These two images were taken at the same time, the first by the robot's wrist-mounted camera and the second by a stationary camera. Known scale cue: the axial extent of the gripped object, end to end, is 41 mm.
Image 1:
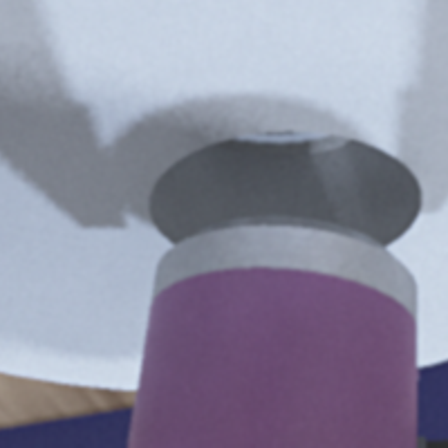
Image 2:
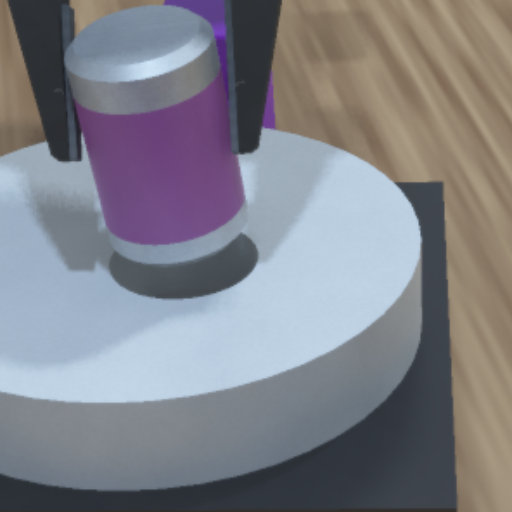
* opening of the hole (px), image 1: (286, 207)
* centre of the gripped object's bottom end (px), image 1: (288, 267)
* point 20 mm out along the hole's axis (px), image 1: (290, 397)
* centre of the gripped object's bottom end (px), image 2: (180, 233)
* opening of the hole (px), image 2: (183, 259)
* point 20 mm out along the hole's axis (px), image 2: (174, 164)
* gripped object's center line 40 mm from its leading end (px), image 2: (137, 37)
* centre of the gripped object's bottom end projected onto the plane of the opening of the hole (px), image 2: (183, 262)
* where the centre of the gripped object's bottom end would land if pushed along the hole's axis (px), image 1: (287, 212)

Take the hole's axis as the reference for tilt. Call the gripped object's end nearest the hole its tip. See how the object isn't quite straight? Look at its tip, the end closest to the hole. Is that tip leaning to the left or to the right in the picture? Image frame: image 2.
Right

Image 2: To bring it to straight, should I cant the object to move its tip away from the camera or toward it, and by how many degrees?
Tip toward the camera, 2°

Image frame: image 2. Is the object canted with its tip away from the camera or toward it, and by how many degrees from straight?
Tip away from the camera, 2°

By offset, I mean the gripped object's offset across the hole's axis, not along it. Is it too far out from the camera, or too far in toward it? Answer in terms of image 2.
Too far in toward the camera, 1.0 mm.

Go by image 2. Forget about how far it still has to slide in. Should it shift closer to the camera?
No
